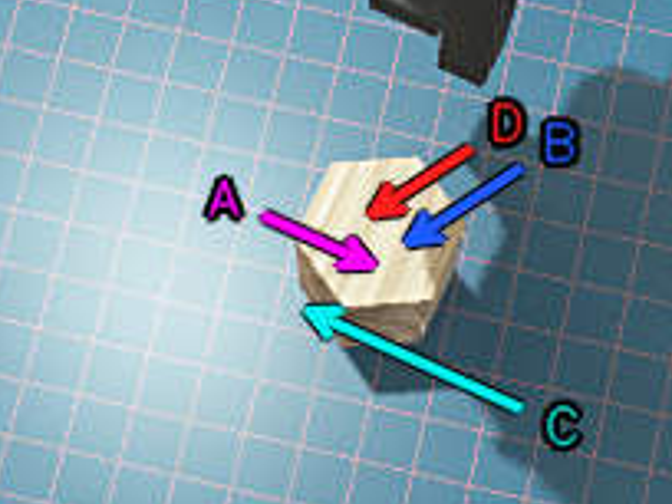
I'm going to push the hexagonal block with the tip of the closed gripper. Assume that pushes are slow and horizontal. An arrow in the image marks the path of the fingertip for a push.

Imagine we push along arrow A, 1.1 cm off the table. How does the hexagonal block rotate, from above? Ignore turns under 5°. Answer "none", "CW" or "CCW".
none
